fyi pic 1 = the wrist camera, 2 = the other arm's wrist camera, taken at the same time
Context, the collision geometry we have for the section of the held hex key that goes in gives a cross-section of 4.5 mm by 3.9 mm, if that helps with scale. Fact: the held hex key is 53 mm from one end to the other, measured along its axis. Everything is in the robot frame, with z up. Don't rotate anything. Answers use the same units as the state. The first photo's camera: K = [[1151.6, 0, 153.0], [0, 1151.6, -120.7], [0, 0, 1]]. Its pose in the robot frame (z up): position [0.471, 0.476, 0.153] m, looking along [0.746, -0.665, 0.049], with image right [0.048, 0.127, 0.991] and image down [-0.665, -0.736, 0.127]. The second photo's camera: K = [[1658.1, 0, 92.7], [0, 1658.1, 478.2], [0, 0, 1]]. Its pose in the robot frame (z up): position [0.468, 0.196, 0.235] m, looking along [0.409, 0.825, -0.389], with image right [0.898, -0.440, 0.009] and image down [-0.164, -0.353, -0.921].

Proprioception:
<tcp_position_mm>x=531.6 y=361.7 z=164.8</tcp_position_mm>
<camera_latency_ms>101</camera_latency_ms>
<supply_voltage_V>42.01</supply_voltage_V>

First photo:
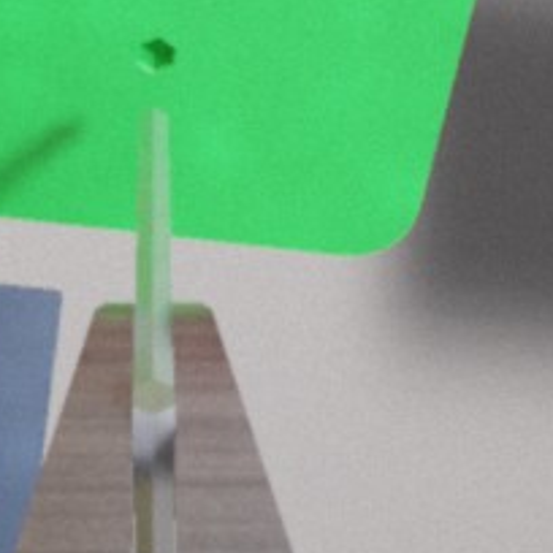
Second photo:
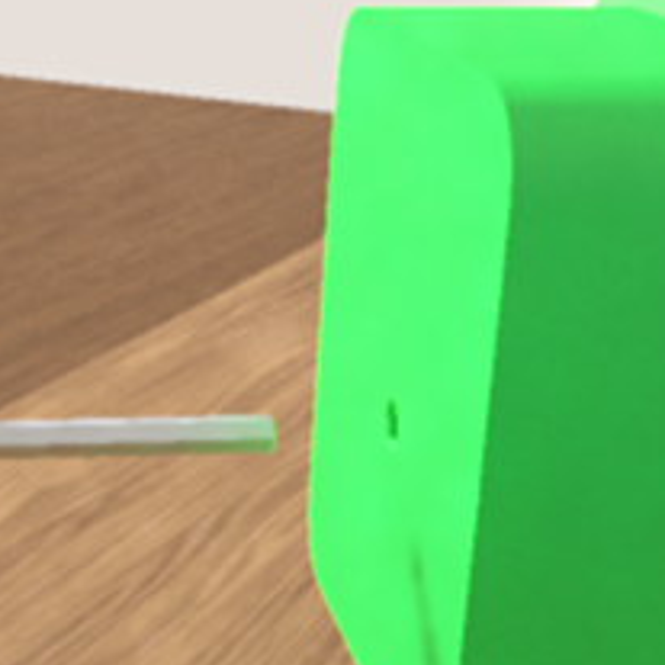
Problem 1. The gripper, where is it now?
x=531.6 y=361.7 z=164.8
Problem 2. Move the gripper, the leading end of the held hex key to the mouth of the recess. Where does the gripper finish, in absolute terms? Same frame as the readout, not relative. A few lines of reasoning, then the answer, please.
Now at x=531.6 y=361.7 z=164.8
Move by x=14.2 y=-3.6 z=0.2
x: 531.6 + 14.2 = 545.8
y: 361.7 - 3.6 = 358.1
z: 164.8 + 0.2 = 165.0
Answer: x=545.8 y=358.1 z=165.0
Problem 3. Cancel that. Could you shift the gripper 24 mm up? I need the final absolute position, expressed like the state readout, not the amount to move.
x=531.6 y=361.7 z=188.8
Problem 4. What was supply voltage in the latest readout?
42.01 V
